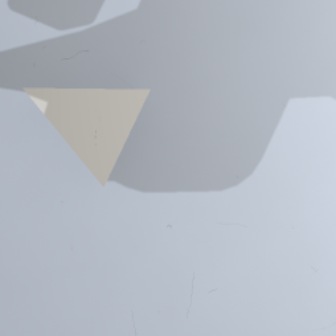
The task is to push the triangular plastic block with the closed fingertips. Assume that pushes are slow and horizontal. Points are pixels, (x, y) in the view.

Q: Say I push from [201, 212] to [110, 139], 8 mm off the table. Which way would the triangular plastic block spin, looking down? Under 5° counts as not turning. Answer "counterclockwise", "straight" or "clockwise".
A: straight
